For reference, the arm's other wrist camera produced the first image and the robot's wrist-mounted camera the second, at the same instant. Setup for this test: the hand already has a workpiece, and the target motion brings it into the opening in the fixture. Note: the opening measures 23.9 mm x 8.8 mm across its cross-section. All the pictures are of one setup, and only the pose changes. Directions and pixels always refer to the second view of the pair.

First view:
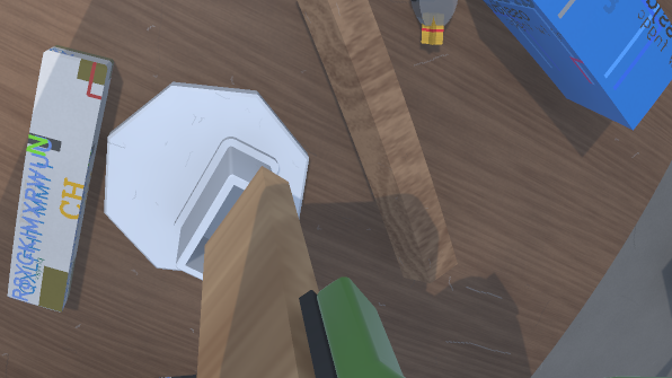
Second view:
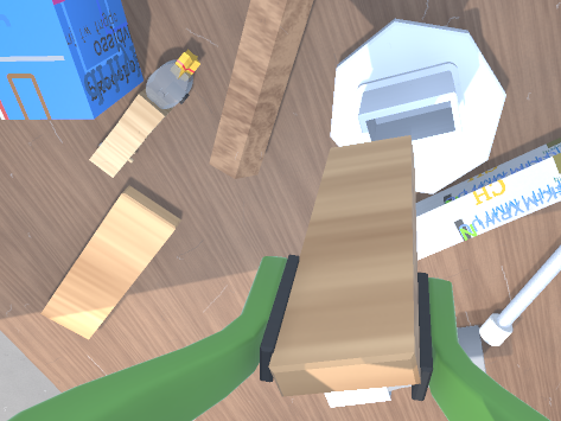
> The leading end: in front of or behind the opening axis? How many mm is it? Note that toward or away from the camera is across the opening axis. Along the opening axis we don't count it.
4 mm behind
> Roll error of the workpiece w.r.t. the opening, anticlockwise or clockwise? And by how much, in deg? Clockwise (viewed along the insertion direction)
4 degrees clockwise
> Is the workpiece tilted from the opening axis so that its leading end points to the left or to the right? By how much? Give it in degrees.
0 degrees
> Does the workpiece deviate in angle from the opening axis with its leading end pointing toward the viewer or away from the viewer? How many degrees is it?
0 degrees
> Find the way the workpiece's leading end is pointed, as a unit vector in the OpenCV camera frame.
[0.04, -0.60, 0.80]

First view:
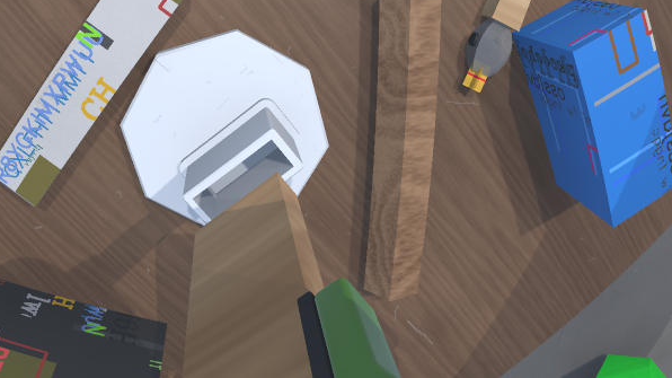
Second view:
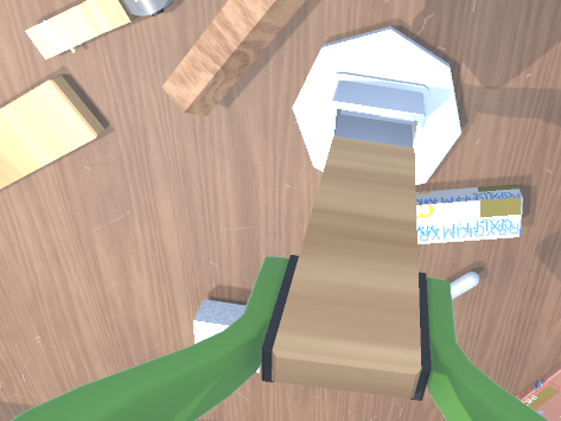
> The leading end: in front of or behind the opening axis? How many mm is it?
0 mm
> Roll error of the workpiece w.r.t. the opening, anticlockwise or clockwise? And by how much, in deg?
0 degrees
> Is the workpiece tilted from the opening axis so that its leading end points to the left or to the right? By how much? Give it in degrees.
0 degrees
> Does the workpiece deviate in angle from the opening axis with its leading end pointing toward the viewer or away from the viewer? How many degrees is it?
0 degrees
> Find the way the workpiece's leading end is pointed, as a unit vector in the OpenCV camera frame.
[0.04, -0.60, 0.80]

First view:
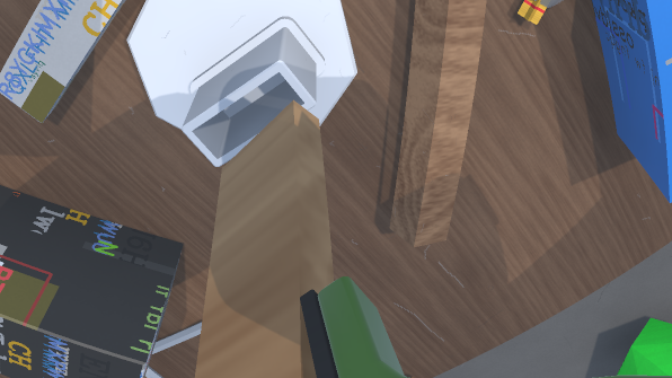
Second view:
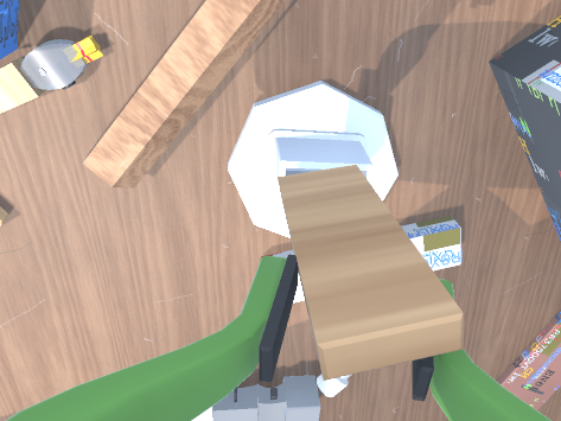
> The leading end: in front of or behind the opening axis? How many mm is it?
5 mm in front
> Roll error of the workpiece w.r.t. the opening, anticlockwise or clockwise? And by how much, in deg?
11 degrees anticlockwise
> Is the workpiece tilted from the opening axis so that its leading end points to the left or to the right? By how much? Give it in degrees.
2 degrees left
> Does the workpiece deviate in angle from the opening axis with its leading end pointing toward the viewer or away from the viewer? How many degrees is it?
6 degrees away
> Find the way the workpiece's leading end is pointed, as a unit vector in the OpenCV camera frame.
[-0.24, -0.45, 0.86]

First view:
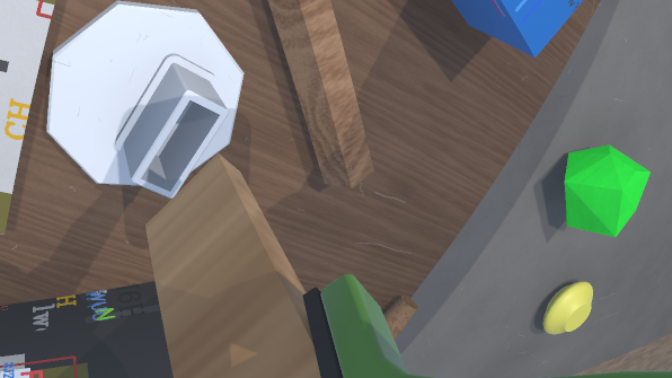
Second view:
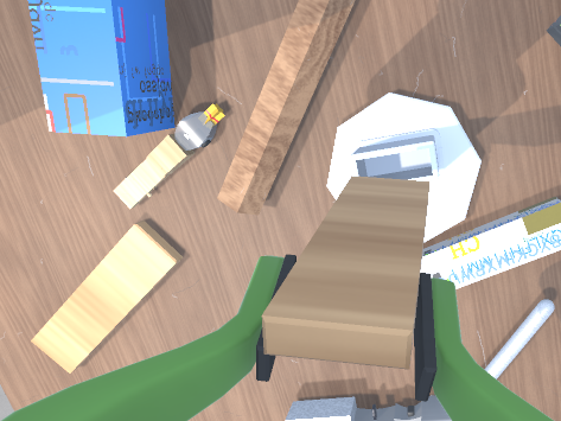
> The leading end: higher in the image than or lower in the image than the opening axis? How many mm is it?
2 mm lower
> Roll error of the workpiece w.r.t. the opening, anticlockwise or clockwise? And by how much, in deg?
13 degrees clockwise
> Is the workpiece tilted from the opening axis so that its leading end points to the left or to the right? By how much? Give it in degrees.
1 degree right
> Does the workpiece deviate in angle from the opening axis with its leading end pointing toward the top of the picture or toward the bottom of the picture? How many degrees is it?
5 degrees up
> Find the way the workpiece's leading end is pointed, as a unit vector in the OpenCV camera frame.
[0.12, -0.42, 0.90]

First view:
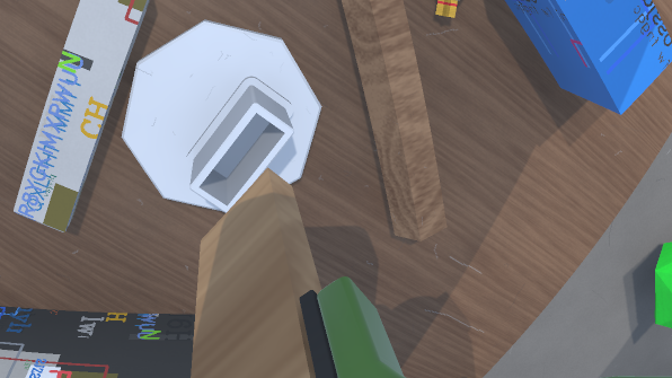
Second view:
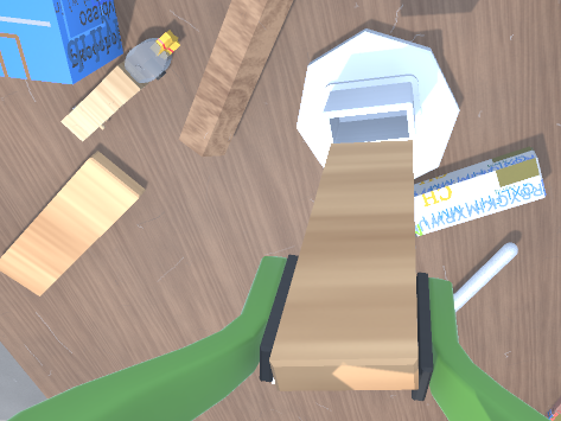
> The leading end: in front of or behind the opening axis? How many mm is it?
3 mm in front
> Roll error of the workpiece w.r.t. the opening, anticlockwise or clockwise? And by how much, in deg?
4 degrees clockwise
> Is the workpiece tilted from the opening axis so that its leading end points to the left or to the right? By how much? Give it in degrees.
0 degrees
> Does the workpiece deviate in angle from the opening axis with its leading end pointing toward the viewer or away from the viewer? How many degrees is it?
0 degrees
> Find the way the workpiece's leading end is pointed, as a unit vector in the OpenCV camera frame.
[0.04, -0.60, 0.80]
